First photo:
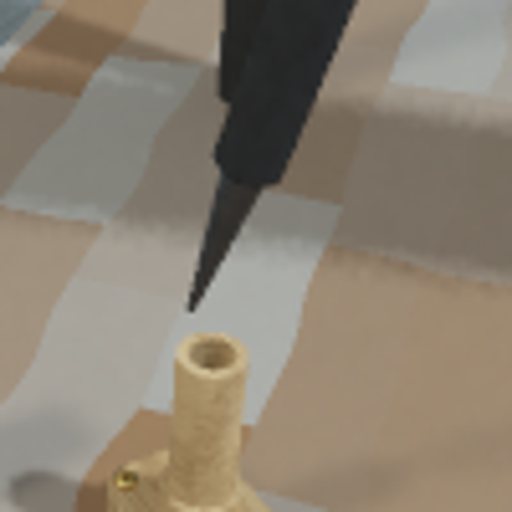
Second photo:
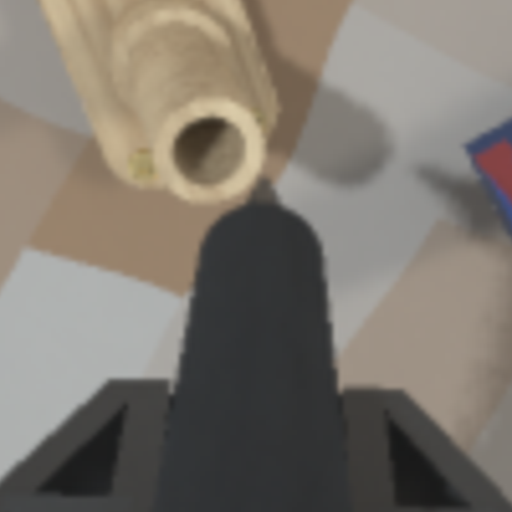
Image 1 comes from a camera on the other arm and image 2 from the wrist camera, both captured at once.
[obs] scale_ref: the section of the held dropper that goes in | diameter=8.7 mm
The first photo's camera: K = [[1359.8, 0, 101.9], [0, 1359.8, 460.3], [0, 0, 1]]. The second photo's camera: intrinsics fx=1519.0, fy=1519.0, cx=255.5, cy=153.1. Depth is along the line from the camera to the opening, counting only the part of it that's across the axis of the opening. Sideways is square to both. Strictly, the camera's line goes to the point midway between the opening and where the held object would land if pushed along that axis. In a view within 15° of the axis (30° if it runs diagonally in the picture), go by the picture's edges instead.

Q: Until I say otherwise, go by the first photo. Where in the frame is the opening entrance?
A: [212, 354]
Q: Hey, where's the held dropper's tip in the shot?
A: [190, 309]
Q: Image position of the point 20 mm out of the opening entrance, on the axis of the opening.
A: [220, 269]
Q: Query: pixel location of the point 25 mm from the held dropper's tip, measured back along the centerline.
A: [230, 209]
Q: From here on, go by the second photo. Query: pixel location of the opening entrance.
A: [209, 151]
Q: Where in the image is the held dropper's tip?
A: [263, 182]
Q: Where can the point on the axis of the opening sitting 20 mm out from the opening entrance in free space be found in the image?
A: [235, 212]
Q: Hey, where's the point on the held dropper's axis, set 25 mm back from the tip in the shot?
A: [262, 236]
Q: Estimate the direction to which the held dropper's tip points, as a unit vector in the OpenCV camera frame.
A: [0.01, -0.21, 0.98]
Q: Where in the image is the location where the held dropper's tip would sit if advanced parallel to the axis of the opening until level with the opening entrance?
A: [247, 149]
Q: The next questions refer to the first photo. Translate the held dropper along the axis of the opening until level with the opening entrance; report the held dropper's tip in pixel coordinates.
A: [187, 356]
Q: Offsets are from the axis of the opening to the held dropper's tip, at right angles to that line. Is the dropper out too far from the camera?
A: No
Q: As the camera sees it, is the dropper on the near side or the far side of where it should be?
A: the near side
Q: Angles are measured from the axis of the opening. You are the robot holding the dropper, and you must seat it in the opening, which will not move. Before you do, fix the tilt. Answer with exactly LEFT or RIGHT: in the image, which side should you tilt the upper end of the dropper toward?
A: LEFT
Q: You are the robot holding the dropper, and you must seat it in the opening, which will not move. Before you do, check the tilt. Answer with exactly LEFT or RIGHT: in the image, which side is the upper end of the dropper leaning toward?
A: RIGHT
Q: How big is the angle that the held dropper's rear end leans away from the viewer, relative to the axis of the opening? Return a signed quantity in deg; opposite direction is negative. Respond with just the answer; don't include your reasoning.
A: -6.1
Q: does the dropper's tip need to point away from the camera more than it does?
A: no
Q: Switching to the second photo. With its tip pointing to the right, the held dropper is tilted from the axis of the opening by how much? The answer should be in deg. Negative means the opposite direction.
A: 6.5
